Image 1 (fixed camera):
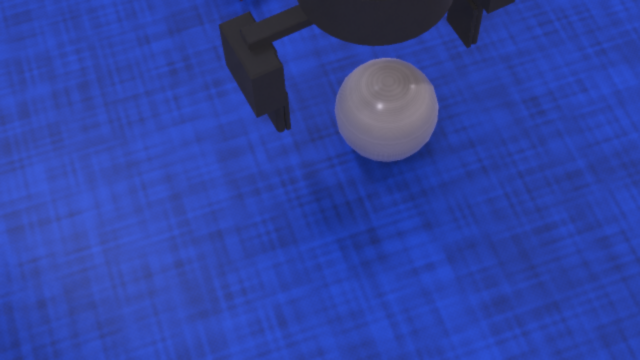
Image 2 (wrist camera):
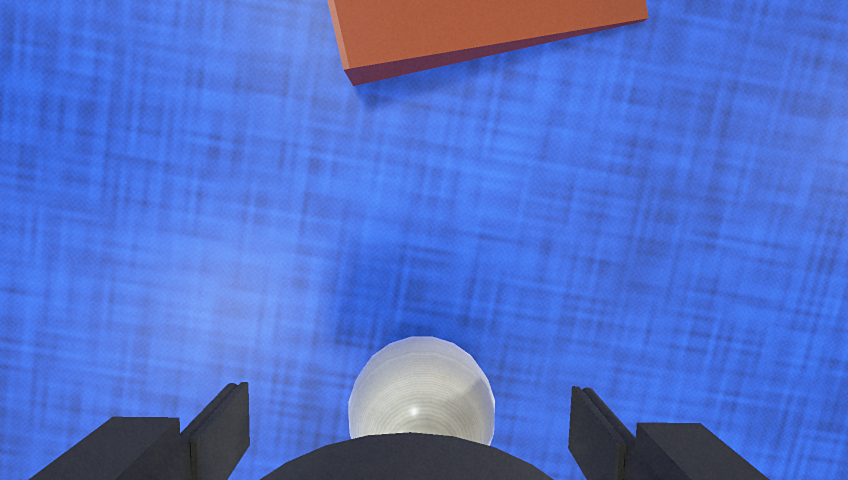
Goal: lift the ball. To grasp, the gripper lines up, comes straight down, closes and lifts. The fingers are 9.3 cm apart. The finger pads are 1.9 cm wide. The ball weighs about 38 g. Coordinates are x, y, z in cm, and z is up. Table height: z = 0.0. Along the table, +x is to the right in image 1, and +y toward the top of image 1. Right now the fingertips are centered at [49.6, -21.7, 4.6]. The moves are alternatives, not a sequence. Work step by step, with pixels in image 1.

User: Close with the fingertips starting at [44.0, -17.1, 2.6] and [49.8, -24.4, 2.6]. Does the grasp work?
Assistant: Open fingertips: [257, 23] and [375, 145]
Their height above the table: 2.6 cm
Way in: a finger hits the ball at [392, 116].
Answer: No

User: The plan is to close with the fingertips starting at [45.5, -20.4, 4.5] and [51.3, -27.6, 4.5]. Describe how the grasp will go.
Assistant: Open fingertips: [283, 53] and [412, 187]
Their height above the table: 4.5 cm
Way in: clear.
Between the pads: nothing. They close 0.2 cm short of it.
Answer: The fingers miss it, and close on air.

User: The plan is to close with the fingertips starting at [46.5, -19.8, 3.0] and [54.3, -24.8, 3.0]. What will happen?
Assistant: Open fingertips: [306, 61] and [473, 147]
Their height above the table: 3.0 cm
Way in: clear.
The fingers overlap it by 2.0 cm from their tips.
Width at the pads: 4.7 cm
Once gripped, the pads press on it about 10° from head-on.
Weight: about 38 g
Center of mass: [386, 109], 0.1 cm horizontally from the middle of where it's gripped
The pads can hold that.
Answer: It's held firmly, and lifts cleanly.

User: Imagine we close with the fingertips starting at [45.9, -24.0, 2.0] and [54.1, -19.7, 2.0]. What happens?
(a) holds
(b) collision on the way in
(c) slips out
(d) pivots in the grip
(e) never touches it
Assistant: Open fingertips: [293, 145] and [459, 69]
Their height above the table: 2.0 cm
Way in: clear.
The fingers overlap it by 3.0 cm from their tips.
Width at the pads: 4.9 cm
Once gripped, the pads press on it head-on.
Weight: about 38 g
Center of mass: [386, 109], 0.6 cm horizontally from the middle of where it's gripped
The pads can hold that.
Answer: a

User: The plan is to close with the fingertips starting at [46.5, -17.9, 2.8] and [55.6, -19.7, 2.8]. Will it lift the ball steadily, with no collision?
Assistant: Open fingertips: [307, 32] and [492, 58]
Their height above the table: 2.8 cm
Way in: clear.
Between the pads: nothing. They close 0.2 cm to the side of it.
Answer: No.
